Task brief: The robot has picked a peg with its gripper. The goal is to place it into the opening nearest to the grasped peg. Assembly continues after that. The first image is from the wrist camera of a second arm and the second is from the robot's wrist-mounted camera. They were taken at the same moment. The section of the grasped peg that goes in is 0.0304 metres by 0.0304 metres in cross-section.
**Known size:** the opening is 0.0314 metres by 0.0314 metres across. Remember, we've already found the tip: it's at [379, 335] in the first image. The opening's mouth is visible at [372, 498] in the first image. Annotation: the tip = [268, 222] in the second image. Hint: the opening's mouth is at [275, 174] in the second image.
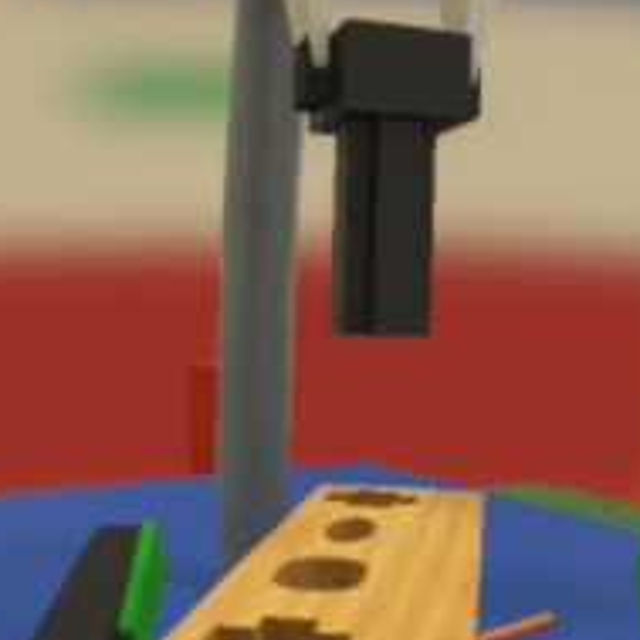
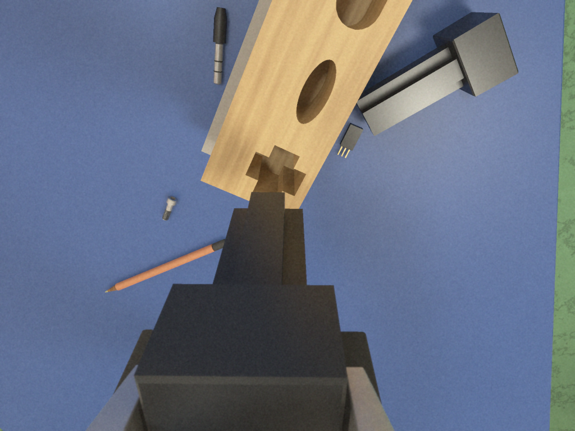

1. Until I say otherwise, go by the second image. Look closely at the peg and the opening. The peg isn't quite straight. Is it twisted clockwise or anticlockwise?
anticlockwise
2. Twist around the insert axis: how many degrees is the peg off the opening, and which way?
25°, counterclockwise
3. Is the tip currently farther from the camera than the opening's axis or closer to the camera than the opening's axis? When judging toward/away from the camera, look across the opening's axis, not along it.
Farther
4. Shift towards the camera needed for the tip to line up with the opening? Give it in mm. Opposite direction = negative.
1
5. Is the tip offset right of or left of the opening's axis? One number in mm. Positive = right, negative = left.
-1
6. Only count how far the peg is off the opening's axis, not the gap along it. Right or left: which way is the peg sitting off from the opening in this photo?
left
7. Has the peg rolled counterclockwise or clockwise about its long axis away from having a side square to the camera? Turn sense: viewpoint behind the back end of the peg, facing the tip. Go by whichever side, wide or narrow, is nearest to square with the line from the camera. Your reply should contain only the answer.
Counterclockwise
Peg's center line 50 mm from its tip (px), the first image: [383, 188]
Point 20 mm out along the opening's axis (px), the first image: [373, 440]
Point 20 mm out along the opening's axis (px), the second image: [274, 188]
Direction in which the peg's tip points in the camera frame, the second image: [0.01, -0.47, 0.88]
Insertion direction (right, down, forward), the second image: [0.01, -0.47, 0.88]
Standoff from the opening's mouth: 55 mm
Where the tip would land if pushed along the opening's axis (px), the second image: [273, 175]
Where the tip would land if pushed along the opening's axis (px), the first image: [374, 497]
